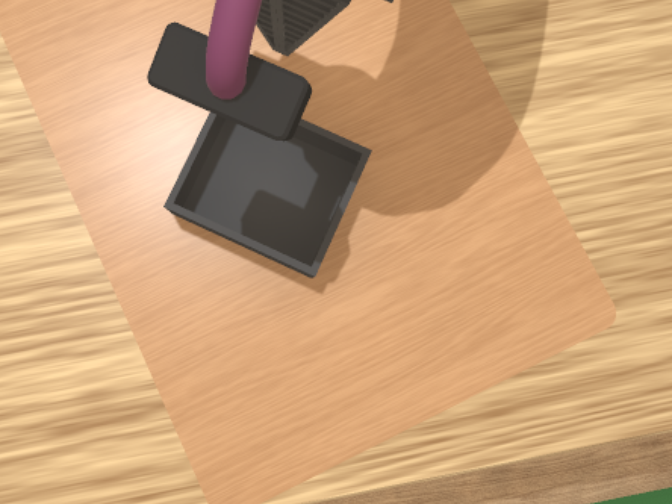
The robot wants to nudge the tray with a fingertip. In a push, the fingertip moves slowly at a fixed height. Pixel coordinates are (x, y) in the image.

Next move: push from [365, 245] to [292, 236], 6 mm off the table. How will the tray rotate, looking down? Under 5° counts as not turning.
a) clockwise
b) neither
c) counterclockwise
a
